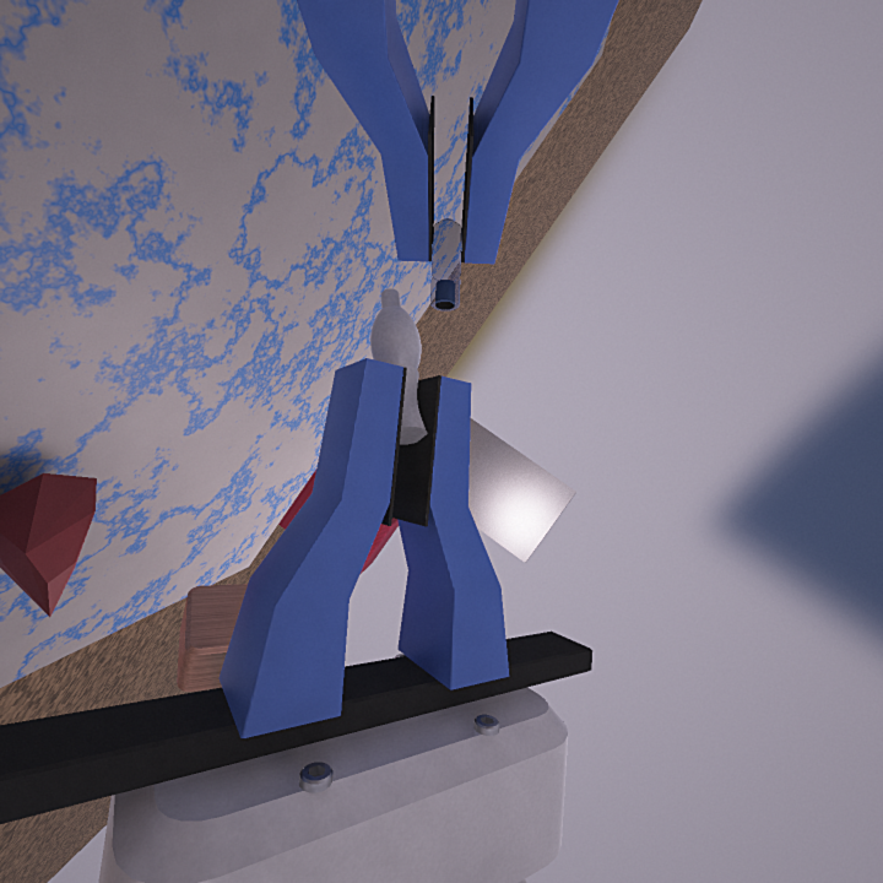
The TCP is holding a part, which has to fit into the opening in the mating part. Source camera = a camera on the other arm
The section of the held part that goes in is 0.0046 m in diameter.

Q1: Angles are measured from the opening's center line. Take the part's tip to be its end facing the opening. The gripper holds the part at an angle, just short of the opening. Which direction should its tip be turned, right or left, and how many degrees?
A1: Right, 9 degrees
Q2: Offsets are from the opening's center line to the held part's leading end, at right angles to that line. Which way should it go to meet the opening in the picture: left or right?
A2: Right
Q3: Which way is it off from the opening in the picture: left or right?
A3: Left
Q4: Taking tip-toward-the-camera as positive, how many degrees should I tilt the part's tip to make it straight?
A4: 17 degrees
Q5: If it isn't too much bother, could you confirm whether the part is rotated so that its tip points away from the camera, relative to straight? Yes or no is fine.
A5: Yes
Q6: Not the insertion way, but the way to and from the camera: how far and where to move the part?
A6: 10.6 mm farther from the camera
